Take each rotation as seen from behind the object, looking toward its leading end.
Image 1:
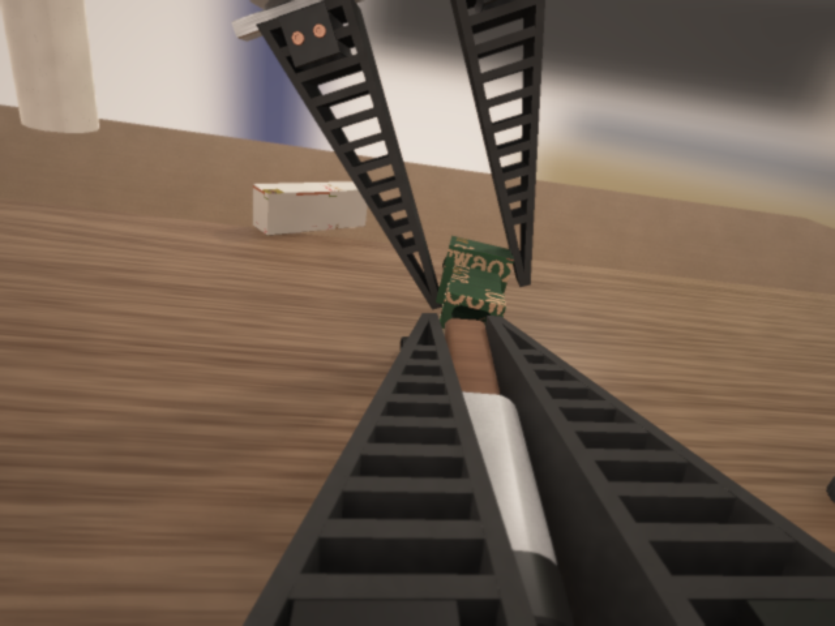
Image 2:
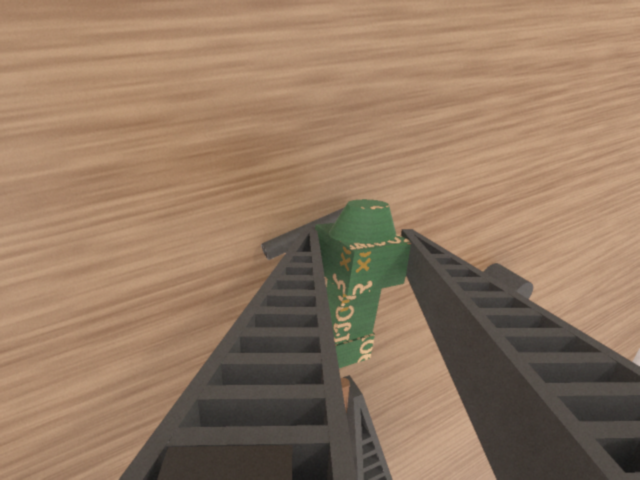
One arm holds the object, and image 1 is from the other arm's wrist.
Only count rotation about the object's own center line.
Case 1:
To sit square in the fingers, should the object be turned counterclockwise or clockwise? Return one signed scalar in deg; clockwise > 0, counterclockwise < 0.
28
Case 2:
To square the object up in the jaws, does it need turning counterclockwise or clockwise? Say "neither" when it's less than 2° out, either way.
Clockwise
